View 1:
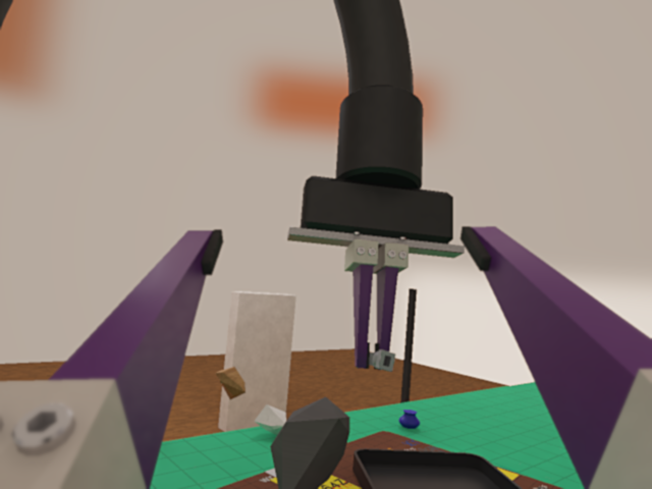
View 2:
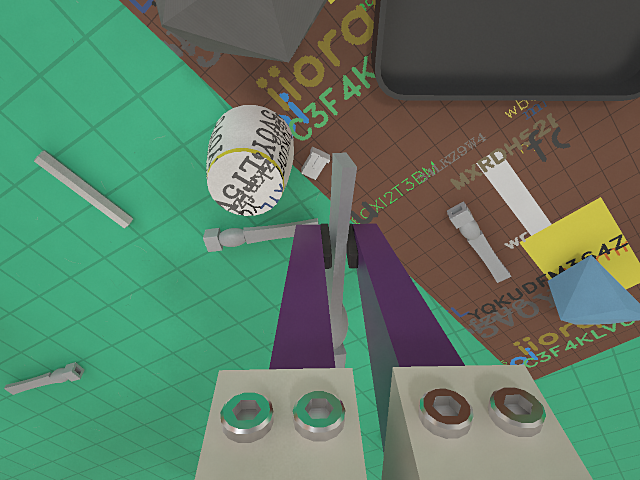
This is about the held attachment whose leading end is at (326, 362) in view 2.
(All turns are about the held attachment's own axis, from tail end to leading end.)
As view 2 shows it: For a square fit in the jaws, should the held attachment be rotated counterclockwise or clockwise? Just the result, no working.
clockwise

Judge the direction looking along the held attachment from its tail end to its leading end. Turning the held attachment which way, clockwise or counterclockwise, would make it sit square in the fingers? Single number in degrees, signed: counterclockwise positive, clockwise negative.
-10

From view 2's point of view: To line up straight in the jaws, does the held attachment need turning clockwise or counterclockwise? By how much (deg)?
10° clockwise

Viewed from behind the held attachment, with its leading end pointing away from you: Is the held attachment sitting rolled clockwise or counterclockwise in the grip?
counterclockwise
